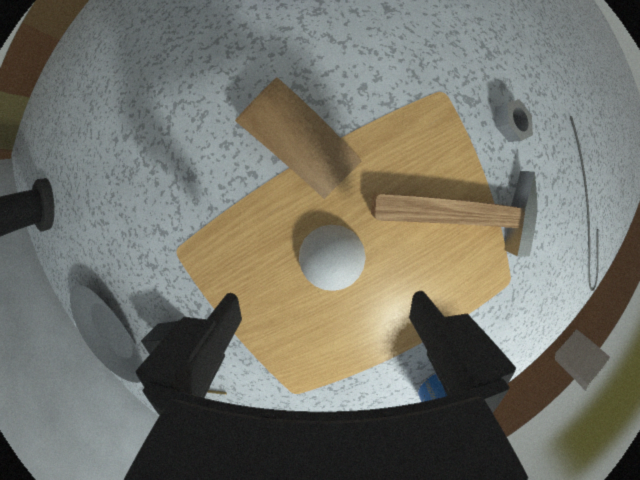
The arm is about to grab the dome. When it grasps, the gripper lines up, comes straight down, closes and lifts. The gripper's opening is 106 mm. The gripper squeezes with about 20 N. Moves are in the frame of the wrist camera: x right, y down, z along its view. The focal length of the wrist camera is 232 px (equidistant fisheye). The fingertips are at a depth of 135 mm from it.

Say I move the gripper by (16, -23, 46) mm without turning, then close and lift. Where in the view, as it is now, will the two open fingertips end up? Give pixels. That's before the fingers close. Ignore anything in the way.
(277, 264) and (407, 262)

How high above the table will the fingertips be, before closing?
18 mm

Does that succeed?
No
